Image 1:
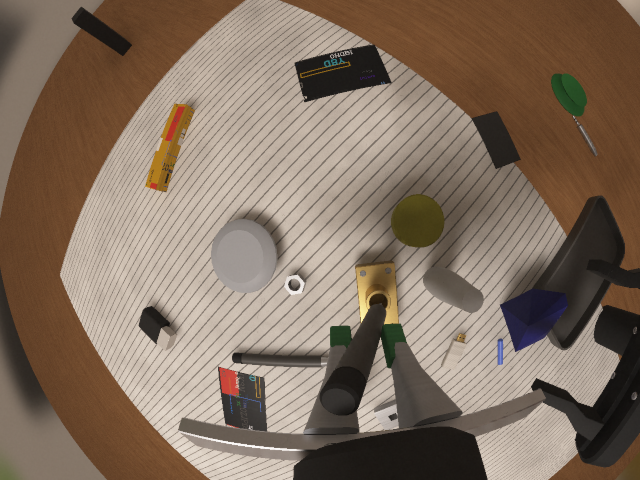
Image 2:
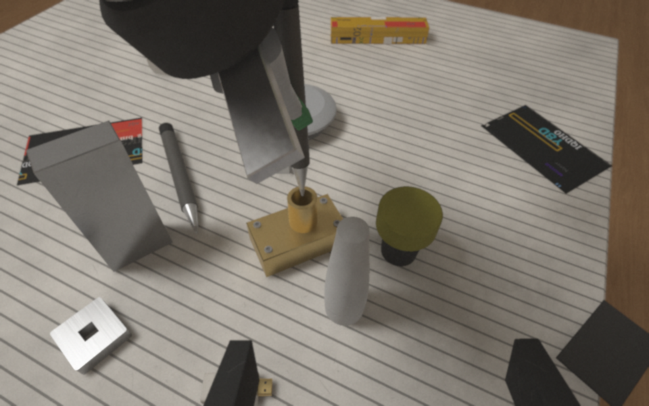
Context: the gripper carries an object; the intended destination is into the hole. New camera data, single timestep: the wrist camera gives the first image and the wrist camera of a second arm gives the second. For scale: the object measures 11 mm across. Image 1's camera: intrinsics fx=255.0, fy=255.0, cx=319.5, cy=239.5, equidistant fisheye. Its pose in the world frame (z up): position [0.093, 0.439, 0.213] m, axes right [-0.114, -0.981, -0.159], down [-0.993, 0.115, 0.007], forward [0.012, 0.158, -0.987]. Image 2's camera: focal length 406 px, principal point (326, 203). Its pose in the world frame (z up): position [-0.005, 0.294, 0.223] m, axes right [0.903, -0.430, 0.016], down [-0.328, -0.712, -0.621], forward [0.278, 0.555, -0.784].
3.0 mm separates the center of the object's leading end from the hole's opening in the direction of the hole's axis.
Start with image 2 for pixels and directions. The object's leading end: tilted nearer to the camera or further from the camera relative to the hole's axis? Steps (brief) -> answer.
If it were straight, the object would be seen about 40° from end-on
It's seen about 49° from end-on
Its back end leans 49 - 40 = 9° further from the camera, so its leading end points nearer to the camera
So: nearer
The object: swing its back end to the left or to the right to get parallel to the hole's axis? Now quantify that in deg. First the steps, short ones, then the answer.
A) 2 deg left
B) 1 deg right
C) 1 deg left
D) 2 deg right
Leading end at (302, 195)
50 mm back along its center line: (295, 117)
If it were straight, that would be at (299, 127)
The difference has a component of 3.6 px to the left
At about 2.12 px/mm, that's 3.6 / 2.12 = 1.7 mm
Its back end leans asin(1.7 / 50) = 2° that way, so its leading end points to the right
So: D
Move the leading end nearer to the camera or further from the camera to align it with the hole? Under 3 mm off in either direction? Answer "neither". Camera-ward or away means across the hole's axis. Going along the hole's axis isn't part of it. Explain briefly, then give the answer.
Image 2: leading end at (302, 195), hole at (302, 197)
Image 1: leading end at (380, 303), hole at (378, 302)
Let g be the gap along the axis, d the offset away from image 2's camera, and s the offset to the right in image 2
s ≈ 0.3 mm
In image 2 it looks 0.9 mm out along the axis: 0.63 g + 0.77 d = 0.9
In image 1 it looks 1.2 mm across the axis (right is positive): -0.86 d + 0.51 s = 1.2
Solving: g = 2.9 mm, d = -1.2 mm
So: neither
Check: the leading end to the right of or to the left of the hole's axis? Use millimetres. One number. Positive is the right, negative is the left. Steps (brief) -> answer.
Leading end at (302, 195), hole at (302, 197)
Gap along the axis ≈ 3.0 mm
Pushed straight in, it lands at (302, 198)
Its miss has a component of 0.5 px to the right
Scale that way ≈ 1.76 px/mm
Offset = 0.5 / 1.76 = 0.3 mm
So: 0.3
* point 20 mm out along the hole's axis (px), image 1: (380, 310)
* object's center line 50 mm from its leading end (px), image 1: (371, 328)
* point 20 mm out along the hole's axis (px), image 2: (301, 173)
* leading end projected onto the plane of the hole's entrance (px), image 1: (380, 302)
